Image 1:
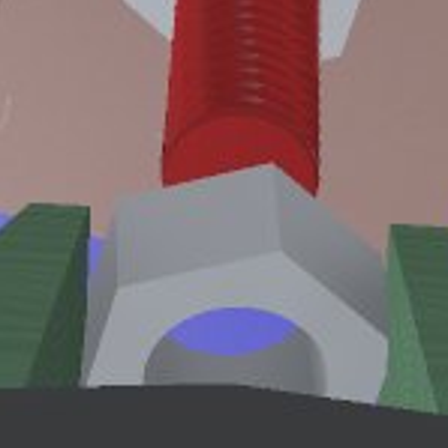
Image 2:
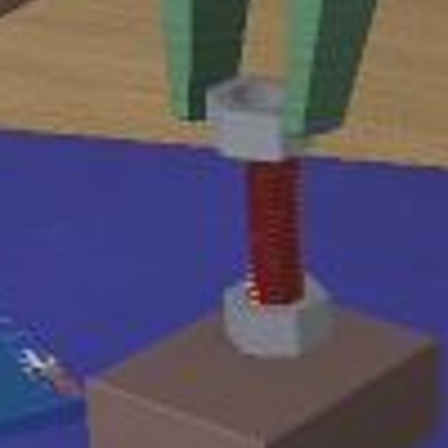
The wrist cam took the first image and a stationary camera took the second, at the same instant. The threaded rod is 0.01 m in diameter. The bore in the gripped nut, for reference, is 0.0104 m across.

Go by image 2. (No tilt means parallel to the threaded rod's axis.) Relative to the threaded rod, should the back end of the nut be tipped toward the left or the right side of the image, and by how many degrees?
Toward the left side, 4 degrees
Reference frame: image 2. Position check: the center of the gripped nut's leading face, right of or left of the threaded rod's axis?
left
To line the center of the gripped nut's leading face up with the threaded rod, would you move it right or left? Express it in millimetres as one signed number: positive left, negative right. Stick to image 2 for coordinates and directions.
-2
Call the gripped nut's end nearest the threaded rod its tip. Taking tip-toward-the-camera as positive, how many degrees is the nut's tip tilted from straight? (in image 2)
-2 degrees
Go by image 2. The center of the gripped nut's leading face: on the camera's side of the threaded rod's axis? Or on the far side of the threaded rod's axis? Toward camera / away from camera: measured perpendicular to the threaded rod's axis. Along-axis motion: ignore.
camera's side
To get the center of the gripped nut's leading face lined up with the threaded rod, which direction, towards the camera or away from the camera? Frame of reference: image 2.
away
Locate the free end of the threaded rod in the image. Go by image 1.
(239, 178)
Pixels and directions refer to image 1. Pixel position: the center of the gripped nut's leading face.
(229, 285)
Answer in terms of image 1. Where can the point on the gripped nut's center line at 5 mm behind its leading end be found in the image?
(232, 340)
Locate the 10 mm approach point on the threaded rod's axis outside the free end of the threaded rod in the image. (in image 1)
(234, 283)
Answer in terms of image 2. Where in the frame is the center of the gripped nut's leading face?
(259, 141)
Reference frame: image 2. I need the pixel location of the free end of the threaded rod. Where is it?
(272, 162)
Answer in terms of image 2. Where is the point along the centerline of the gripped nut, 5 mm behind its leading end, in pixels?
(260, 114)
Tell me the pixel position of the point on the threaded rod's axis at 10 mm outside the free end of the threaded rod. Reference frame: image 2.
(270, 107)
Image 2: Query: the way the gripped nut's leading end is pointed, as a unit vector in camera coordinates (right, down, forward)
[-0.03, 0.91, 0.41]
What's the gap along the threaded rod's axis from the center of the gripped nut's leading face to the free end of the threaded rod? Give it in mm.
5 mm
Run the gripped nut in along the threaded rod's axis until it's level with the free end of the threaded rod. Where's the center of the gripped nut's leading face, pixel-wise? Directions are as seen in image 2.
(260, 170)
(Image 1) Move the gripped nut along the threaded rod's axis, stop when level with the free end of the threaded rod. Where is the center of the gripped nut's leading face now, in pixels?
(231, 231)
